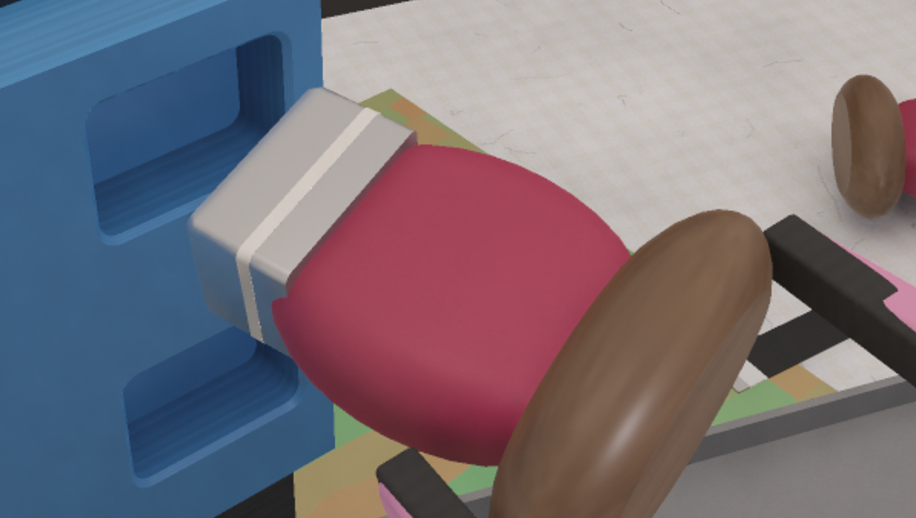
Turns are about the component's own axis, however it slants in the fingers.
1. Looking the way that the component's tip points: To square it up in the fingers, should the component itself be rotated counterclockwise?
Yes
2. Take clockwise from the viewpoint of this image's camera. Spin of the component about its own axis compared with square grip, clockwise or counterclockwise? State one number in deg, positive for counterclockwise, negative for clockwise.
-2
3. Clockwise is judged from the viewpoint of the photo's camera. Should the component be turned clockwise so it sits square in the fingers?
No
